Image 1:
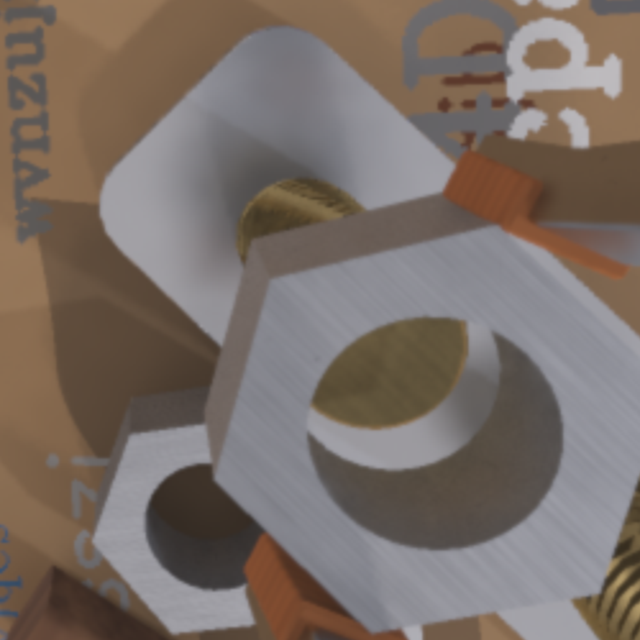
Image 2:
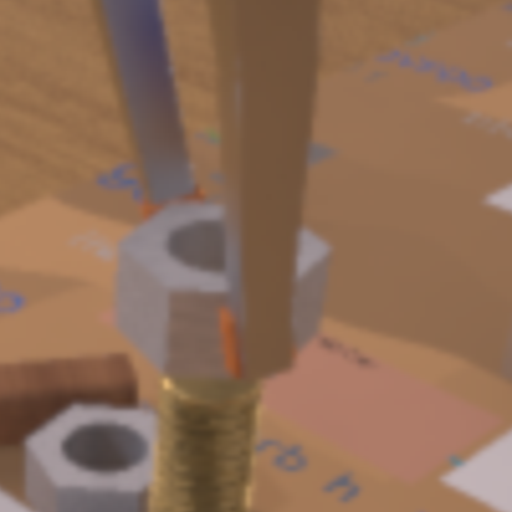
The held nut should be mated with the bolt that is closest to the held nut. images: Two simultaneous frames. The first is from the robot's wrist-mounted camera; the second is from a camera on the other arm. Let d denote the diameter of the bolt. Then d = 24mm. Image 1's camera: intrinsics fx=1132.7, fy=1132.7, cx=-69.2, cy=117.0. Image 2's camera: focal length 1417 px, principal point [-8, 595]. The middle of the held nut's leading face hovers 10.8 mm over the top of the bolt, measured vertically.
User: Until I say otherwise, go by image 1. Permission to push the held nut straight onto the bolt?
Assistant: Yes. It's lined up and straight, so slide it straight on.
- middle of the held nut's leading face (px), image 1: [389, 370]
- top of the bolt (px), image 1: [372, 344]
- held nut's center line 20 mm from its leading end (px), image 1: [431, 433]
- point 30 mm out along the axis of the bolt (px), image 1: [430, 430]
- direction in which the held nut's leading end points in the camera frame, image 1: [0.18, -0.10, 0.98]
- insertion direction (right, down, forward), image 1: [0.18, -0.10, 0.98]
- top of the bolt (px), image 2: [212, 372]
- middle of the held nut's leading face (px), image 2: [216, 330]
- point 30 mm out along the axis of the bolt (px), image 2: [223, 250]
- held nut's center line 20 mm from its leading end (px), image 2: [223, 247]
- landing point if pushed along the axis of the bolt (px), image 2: [212, 372]
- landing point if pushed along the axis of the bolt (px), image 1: [371, 343]
